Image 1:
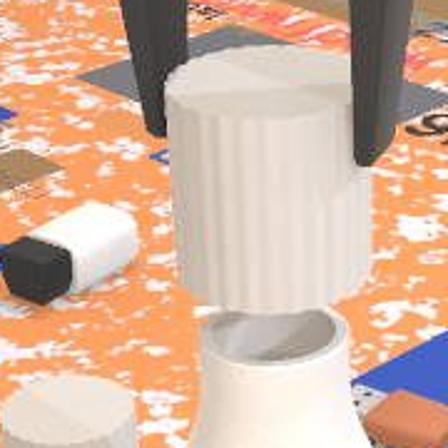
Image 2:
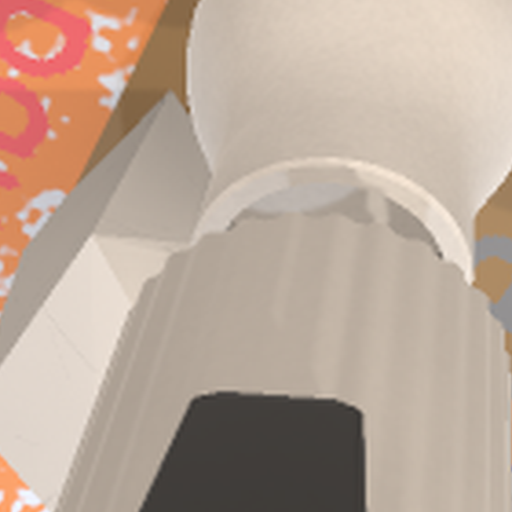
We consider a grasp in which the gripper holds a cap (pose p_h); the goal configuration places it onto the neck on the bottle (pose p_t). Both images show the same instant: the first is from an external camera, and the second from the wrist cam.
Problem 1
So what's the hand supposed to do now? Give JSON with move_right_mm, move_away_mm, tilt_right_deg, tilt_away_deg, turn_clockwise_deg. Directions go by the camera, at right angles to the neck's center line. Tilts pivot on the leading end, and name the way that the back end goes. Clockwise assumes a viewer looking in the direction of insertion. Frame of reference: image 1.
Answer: {"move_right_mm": -0.4, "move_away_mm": 0.0, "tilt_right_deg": 0, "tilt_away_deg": 0, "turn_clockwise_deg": 0}
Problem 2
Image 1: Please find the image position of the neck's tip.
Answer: [273, 329]
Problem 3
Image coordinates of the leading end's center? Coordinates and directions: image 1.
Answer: [274, 269]
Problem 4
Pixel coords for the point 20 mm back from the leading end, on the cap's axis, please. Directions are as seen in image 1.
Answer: [270, 154]
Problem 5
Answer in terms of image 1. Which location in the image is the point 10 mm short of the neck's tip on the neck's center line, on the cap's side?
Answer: [271, 276]
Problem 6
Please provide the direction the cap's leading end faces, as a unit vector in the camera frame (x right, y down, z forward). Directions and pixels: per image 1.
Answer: [0.04, 0.82, 0.58]
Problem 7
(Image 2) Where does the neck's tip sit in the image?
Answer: [330, 279]
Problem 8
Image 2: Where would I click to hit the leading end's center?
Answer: [317, 369]
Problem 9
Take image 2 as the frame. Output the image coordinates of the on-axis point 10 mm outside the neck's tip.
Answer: [317, 355]
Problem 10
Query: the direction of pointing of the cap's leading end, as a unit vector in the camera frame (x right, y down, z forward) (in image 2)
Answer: [-0.01, -0.48, 0.88]
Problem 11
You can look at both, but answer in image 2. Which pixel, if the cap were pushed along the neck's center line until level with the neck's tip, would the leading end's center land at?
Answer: [332, 282]
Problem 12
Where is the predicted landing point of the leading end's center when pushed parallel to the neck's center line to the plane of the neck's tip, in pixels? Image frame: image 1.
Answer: [275, 329]
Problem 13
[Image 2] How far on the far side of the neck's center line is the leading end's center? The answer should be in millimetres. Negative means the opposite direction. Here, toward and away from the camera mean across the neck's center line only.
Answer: 0.3
